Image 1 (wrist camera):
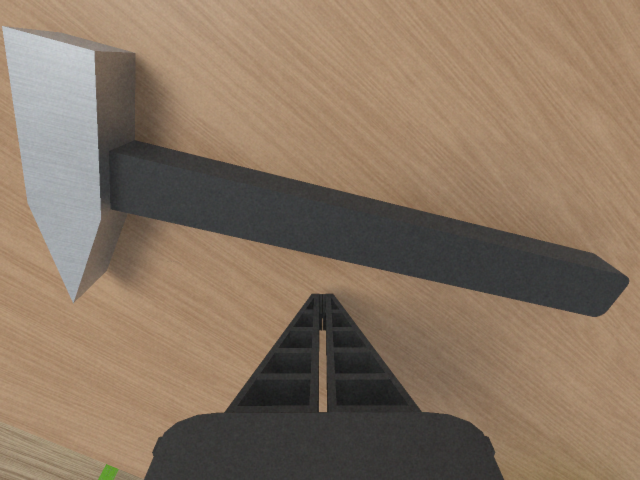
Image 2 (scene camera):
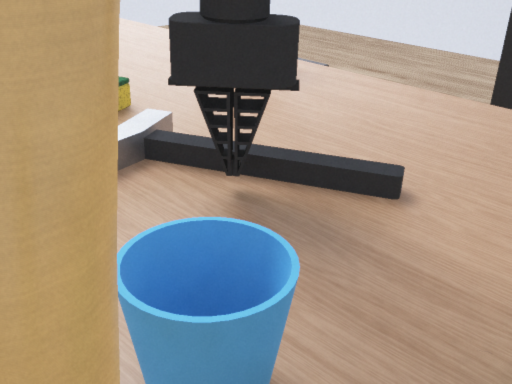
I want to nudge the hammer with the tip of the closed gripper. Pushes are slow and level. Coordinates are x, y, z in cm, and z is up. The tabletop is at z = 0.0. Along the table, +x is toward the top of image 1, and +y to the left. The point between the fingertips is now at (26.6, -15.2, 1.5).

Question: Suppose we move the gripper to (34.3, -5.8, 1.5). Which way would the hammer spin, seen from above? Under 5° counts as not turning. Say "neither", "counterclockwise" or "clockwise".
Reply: counterclockwise
